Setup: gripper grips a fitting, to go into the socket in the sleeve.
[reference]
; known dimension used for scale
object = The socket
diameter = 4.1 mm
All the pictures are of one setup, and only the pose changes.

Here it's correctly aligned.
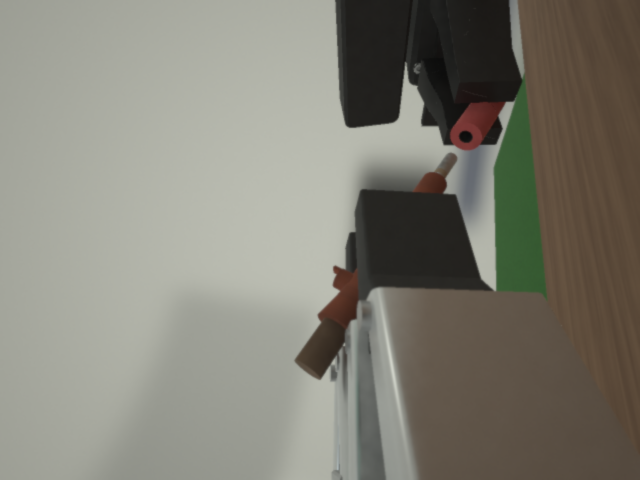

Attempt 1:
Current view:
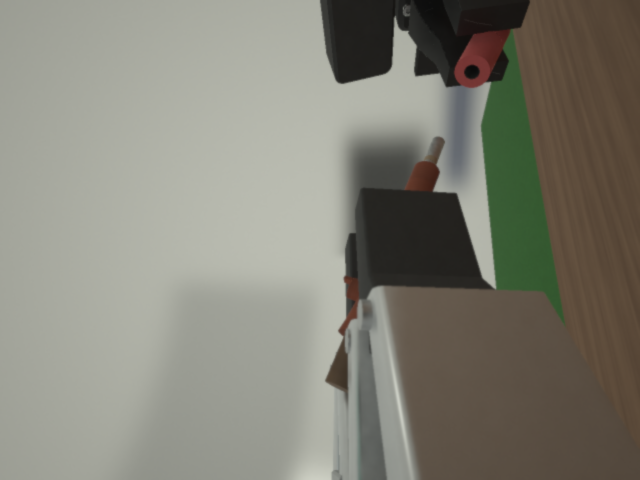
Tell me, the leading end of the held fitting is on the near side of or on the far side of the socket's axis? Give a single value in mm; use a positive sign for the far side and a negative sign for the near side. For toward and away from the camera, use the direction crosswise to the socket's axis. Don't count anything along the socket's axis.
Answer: 10.5
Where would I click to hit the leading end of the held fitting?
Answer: [438, 141]
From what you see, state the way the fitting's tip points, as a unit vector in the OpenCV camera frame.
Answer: [0.41, -0.81, 0.42]

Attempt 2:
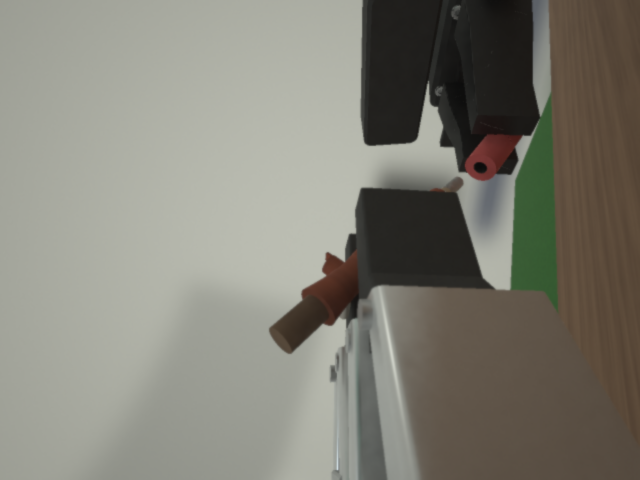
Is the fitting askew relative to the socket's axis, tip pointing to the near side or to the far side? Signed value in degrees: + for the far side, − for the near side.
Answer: 8
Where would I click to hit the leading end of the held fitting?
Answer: [458, 182]
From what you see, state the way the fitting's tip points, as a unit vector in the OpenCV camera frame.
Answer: [0.67, -0.52, 0.53]

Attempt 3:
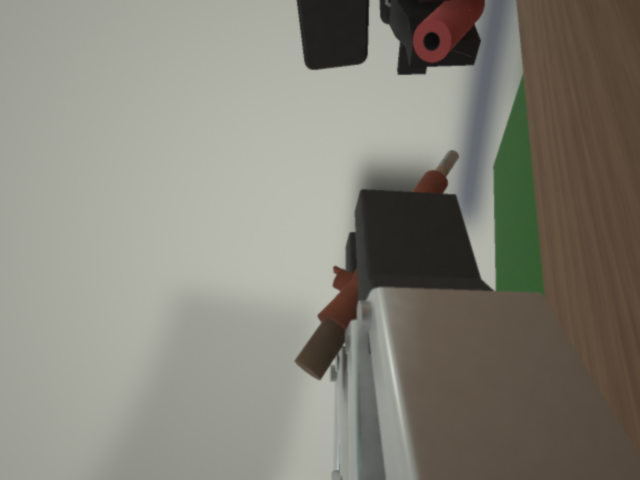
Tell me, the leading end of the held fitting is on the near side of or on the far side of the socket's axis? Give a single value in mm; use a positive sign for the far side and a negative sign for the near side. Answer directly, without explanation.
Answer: 20.2
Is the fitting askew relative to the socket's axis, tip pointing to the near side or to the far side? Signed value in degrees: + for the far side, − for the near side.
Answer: -1
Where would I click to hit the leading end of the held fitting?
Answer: [452, 155]
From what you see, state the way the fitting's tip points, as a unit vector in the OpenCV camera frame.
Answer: [0.56, -0.71, 0.43]

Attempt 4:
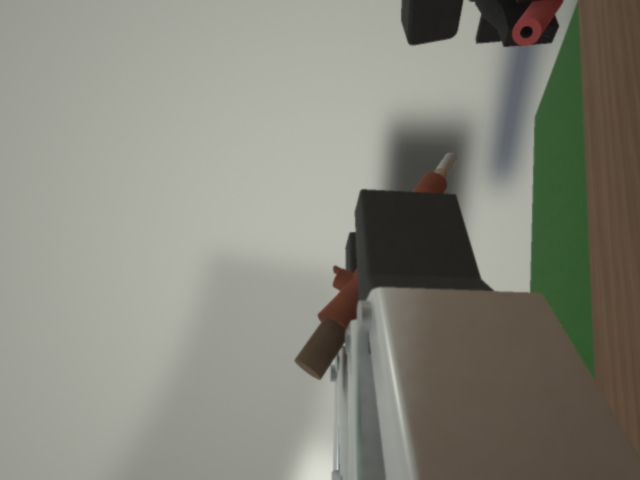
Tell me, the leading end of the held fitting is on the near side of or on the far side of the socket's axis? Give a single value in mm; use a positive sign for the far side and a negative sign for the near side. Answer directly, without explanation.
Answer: -1.2
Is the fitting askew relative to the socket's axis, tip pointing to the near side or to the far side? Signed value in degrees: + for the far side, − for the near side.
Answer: 8
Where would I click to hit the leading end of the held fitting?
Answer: [451, 157]
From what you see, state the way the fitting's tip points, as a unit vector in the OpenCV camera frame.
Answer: [0.56, -0.70, 0.45]

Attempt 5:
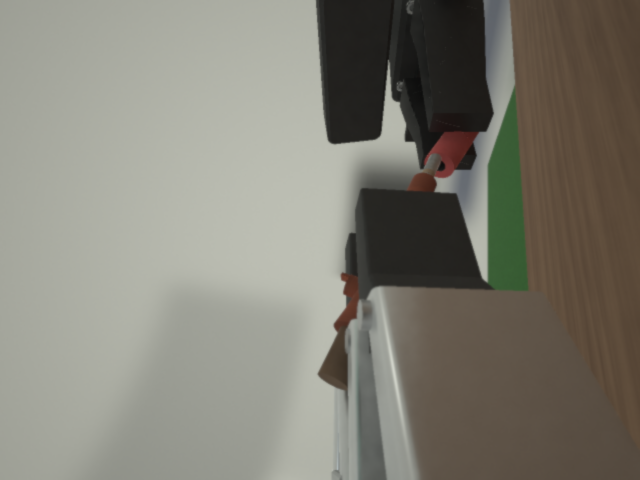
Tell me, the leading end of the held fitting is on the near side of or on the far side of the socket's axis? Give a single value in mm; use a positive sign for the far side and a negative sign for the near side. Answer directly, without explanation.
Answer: -4.1
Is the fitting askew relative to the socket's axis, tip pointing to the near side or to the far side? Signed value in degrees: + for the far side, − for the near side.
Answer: 4
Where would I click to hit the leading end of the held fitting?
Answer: [435, 158]
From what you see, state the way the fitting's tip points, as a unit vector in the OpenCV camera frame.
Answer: [0.44, -0.73, 0.53]

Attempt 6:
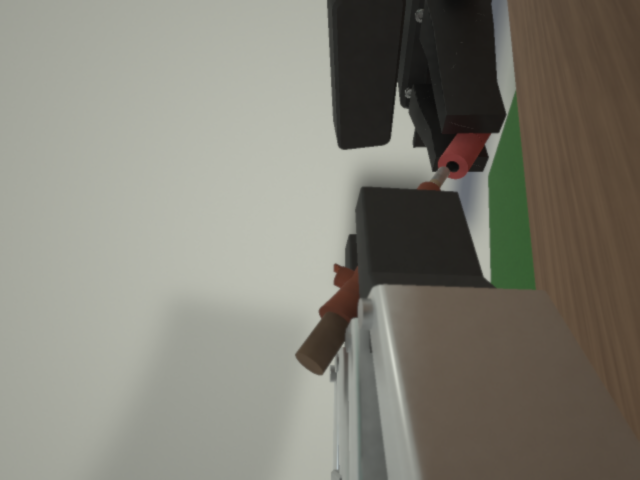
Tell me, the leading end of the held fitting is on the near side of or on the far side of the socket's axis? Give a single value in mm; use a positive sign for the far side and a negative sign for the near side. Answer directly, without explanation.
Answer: -1.7
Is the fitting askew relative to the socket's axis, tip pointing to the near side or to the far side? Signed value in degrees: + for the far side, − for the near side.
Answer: 6
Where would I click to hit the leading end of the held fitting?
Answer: [444, 171]
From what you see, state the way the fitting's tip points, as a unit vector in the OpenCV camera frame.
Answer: [0.54, -0.63, 0.56]

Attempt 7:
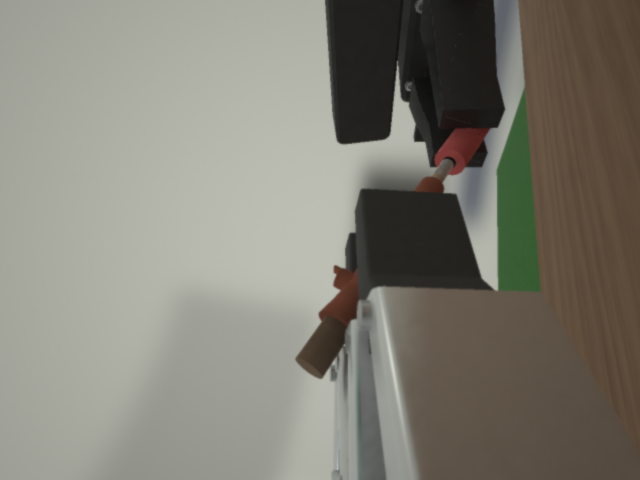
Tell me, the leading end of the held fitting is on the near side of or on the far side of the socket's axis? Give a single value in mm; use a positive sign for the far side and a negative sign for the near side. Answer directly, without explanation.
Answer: -3.0
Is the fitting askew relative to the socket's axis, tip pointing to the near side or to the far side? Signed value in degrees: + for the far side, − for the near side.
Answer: 4
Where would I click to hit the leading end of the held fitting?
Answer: [447, 164]
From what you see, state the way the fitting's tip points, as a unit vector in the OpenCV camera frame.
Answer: [0.55, -0.67, 0.50]
